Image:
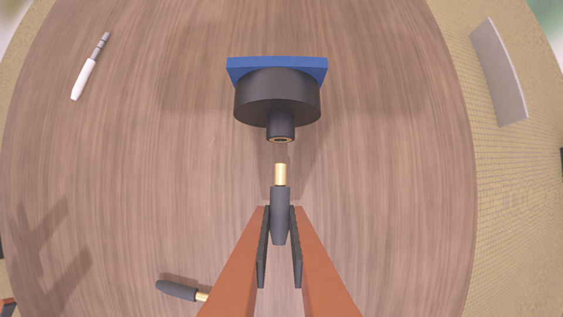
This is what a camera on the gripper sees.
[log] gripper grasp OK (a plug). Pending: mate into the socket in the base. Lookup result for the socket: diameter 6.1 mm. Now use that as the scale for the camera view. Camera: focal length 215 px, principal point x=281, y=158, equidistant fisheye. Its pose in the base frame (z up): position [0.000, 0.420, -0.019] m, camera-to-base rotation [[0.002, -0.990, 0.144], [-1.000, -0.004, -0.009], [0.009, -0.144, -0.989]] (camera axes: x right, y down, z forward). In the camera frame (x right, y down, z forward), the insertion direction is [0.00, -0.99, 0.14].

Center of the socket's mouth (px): x=280, y=140
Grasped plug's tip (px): x=280, y=162
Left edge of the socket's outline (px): x=273, y=140
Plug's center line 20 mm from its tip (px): x=279, y=206
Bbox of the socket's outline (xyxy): [273, 138, 287, 141]
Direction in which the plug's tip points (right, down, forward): [0.02, -0.99, 0.15]
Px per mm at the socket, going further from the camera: 0.5
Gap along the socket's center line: 10 mm
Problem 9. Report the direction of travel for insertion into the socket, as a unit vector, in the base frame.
[1.00, 0.00, 0.00]
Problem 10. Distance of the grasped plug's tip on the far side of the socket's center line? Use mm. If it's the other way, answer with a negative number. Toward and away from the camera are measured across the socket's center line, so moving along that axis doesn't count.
1
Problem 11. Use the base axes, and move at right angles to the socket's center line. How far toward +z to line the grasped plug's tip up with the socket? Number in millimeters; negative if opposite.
1
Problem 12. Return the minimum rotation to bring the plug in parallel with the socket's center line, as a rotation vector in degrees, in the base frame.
[0, 0, 1]
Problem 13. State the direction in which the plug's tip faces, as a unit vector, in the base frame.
[1.00, -0.02, -0.01]
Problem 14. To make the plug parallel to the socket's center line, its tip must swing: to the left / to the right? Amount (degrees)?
1° left
